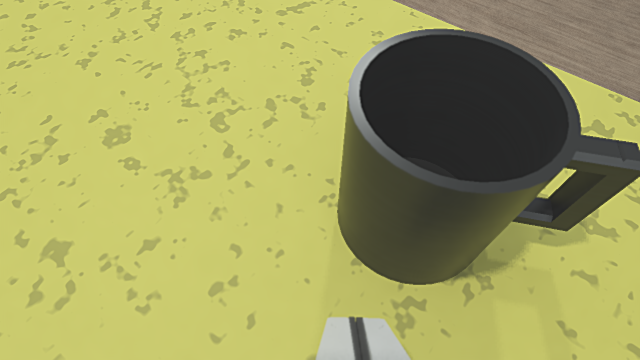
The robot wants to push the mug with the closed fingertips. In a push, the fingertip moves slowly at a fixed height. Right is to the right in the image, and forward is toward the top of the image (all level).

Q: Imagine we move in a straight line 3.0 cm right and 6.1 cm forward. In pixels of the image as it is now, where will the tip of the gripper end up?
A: (425, 156)

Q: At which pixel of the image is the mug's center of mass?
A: (440, 178)

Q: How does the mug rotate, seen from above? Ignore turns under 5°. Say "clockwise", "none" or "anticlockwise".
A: clockwise
